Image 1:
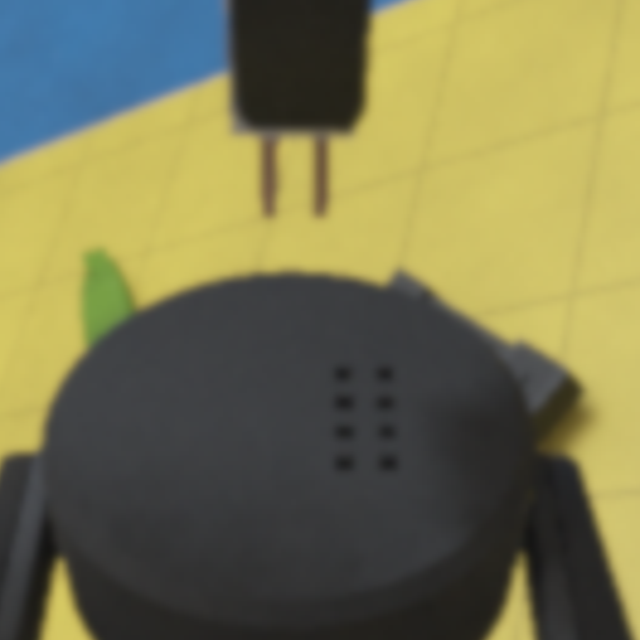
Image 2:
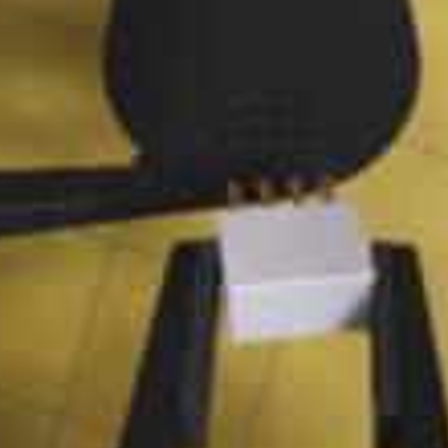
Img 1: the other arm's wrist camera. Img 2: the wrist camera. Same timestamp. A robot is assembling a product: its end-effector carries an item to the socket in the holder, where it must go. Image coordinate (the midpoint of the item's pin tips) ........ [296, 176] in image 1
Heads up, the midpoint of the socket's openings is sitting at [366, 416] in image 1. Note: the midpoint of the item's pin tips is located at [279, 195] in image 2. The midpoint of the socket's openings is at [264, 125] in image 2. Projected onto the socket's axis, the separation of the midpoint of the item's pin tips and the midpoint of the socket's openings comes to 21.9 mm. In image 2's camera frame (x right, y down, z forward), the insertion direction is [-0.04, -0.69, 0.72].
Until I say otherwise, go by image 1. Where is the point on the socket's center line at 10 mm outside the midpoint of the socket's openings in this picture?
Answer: [370, 322]
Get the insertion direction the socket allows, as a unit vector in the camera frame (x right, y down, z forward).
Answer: [-0.01, 0.66, 0.75]
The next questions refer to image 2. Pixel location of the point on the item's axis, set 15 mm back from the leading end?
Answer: [296, 284]
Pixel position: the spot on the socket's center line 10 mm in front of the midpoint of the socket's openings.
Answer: [264, 171]
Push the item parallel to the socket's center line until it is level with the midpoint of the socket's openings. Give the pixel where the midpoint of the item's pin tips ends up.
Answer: [277, 89]
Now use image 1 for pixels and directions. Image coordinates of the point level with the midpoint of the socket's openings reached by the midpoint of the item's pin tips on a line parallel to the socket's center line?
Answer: [298, 400]
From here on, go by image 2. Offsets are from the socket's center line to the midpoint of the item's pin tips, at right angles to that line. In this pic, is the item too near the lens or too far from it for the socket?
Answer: Too near
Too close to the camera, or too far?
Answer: Too close.
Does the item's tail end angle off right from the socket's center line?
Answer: Yes
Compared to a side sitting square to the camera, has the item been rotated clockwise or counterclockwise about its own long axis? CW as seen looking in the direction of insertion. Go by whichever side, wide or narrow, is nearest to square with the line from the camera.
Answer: Clockwise
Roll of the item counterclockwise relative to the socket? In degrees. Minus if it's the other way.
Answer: 0
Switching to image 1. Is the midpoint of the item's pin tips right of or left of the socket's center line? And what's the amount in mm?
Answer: Left, 5.6 mm
